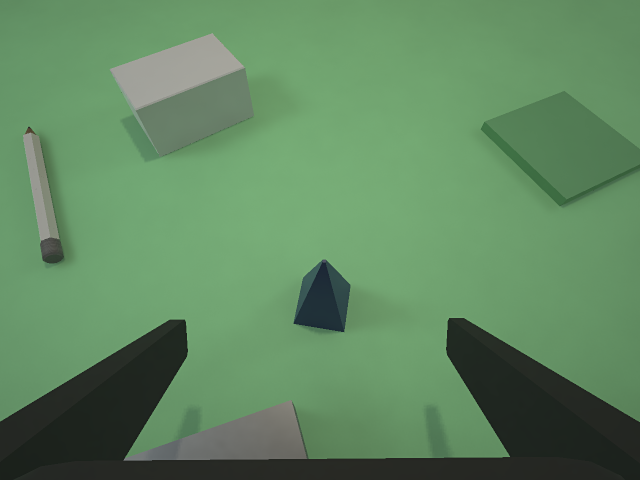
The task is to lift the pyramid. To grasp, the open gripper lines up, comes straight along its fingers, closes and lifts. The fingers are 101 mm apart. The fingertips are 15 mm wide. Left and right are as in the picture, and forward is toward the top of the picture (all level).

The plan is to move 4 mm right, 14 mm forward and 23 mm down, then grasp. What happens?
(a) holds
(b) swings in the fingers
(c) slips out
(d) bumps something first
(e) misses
e

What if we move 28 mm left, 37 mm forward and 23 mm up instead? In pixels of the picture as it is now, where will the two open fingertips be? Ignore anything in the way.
(112, 225) and (374, 224)

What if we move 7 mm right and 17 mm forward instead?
(212, 295) and (457, 294)
